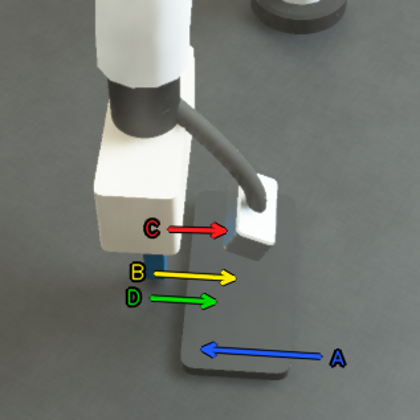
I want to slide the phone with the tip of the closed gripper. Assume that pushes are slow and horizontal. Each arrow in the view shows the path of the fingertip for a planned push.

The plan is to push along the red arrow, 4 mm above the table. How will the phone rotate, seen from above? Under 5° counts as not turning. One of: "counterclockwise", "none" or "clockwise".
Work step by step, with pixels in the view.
The push goes from [169, 229] to [224, 230].
In the view, it goes mostly right.
The center of mass is at [240, 279].
The push's line passes above the center of mass.
Pushing right, above the center of mass, turns it clockwise.
Answer: clockwise
